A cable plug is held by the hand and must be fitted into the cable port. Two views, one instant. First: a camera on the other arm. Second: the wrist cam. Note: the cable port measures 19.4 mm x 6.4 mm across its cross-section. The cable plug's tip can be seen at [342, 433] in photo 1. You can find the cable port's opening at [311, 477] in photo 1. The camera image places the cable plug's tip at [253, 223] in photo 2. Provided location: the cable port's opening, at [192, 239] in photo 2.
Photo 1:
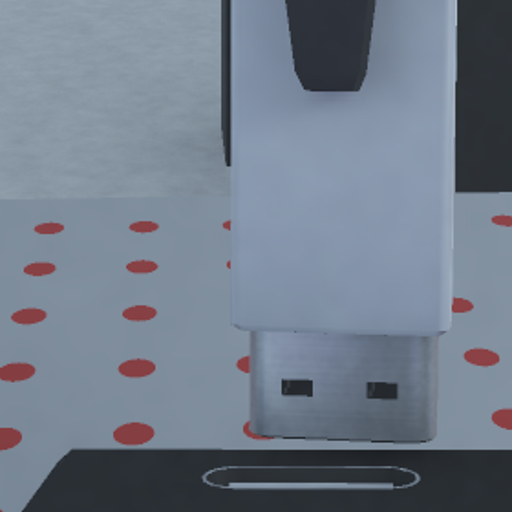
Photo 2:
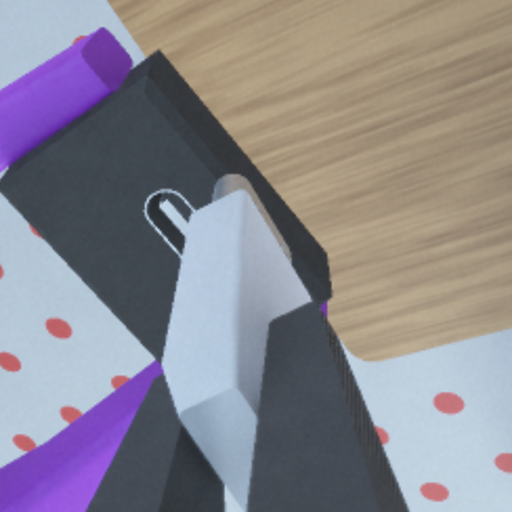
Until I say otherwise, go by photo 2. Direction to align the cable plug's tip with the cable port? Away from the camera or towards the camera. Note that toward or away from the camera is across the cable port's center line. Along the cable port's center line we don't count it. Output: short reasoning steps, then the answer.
Photo 2: tip at [253, 223], cable port at [192, 239]
Photo 1: tip at [342, 433], cable port at [311, 477]
Let g be the gap along the axis, d the offset away from photo 2's camera, and s the offset to the right in photo 2
s ≈ 9.4 mm
In photo 2 it looks -3.9 mm out along the axis: 0.47 g + 0.88 d - 0.06 s = -3.9
In photo 1 it looks 4.3 mm out along the axis: 0.96 g - 0.2 d + 0.21 s = 4.3
Solving: g = 1.5 mm, d = -4.6 mm
Answer: Away
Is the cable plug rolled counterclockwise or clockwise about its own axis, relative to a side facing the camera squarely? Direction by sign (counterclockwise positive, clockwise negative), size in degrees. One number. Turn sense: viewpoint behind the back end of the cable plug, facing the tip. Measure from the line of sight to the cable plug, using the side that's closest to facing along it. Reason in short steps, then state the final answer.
Across its tip, its midline runs from [236, 231] to [269, 215]
Square to the camera, that would run from [234, 223] to [271, 224]
So it's rolled about 31° counterclockwise
Answer: +31
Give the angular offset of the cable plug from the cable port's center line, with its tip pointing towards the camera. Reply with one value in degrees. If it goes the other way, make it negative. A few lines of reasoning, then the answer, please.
If it were straight, the cable plug would be seen about 27° from end-on
It's seen about 27° from end-on
Its back end leans 27 - 27 = 0°
Answer: 0
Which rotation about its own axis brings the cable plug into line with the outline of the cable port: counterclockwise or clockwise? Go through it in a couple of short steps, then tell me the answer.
Across its tip, its midline runs from [236, 231] to [269, 215]
Matched to the cable port, that would run from [238, 233] to [268, 213]
So it's rolled about 9° clockwise
Answer: Counterclockwise
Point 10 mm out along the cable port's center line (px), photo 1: [312, 369]
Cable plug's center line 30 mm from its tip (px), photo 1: [345, 133]
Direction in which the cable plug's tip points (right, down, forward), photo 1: [-0.01, 1.00, 0.08]
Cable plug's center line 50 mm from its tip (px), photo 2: [244, 447]
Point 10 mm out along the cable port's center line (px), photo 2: [186, 271]
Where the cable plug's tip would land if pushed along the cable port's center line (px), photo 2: [253, 219]
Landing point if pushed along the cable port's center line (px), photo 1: [342, 448]
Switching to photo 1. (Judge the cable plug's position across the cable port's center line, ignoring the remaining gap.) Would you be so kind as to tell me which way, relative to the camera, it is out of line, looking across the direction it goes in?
Away from the camera
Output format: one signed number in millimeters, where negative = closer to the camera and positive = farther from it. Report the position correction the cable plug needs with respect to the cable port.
-10.0
